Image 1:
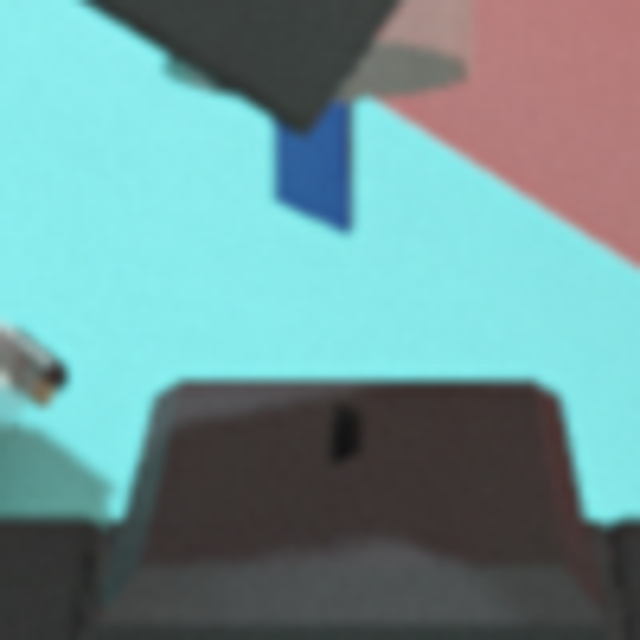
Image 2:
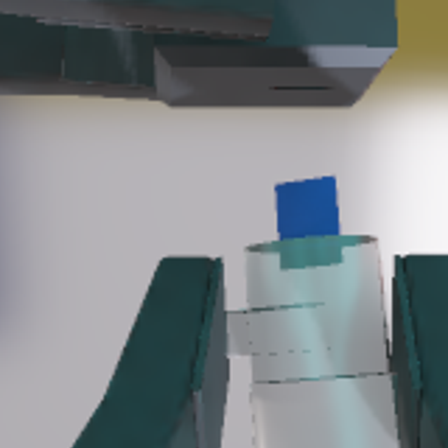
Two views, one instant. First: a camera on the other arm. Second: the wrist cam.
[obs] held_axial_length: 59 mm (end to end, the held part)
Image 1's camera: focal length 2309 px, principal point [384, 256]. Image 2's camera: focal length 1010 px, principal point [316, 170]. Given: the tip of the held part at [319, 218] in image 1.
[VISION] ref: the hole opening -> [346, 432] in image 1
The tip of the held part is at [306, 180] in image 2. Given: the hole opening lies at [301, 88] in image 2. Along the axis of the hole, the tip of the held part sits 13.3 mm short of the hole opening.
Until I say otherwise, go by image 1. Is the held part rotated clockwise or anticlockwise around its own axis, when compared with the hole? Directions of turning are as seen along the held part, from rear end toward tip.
Anticlockwise

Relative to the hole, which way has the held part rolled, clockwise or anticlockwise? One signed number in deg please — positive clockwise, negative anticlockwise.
-31

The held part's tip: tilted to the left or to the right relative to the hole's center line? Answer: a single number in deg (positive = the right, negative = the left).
1

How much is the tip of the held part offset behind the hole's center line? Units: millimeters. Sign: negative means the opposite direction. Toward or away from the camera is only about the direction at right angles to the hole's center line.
0

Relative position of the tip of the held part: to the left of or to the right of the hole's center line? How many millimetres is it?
1 mm left

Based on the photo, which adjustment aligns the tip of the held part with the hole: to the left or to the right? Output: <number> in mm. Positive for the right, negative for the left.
1
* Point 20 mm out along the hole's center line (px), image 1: [344, 105]
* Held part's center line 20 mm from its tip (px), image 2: [317, 328]
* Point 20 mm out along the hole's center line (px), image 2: [306, 230]
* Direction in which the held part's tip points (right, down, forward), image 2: [-0.08, -0.98, 0.18]
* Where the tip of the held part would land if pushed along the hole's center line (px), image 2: [303, 85]
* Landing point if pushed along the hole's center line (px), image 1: [321, 431]
